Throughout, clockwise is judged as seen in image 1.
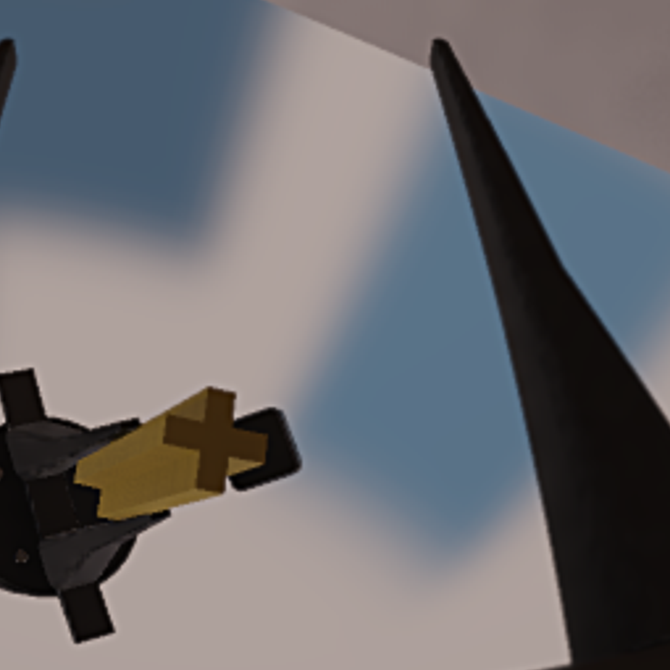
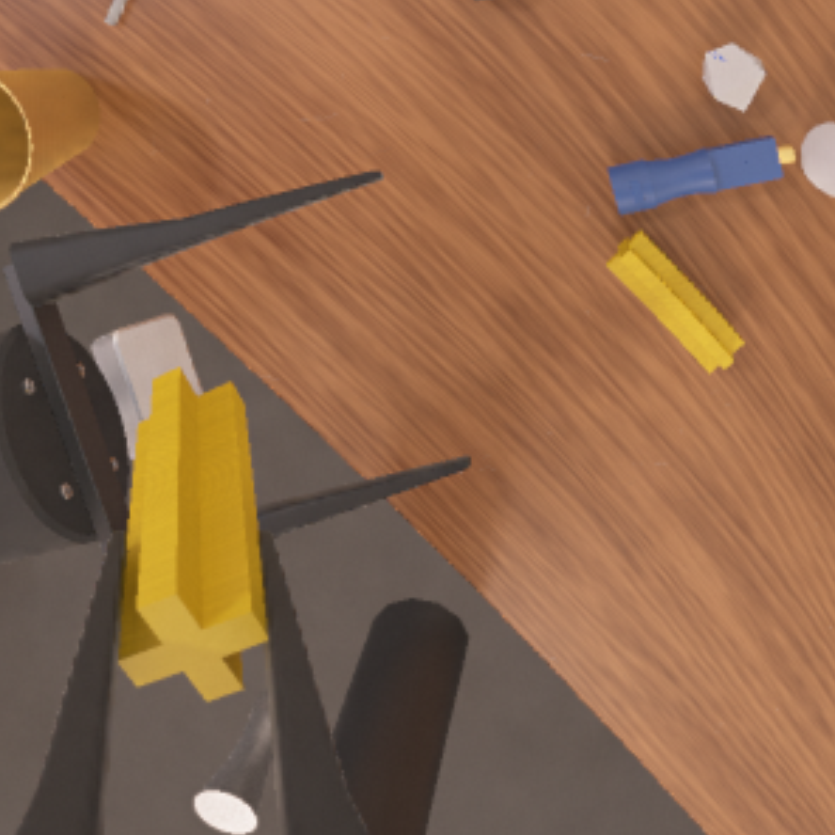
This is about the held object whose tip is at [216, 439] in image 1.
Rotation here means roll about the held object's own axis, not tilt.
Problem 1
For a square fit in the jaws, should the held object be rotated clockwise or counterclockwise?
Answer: counterclockwise

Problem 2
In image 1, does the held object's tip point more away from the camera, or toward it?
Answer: toward
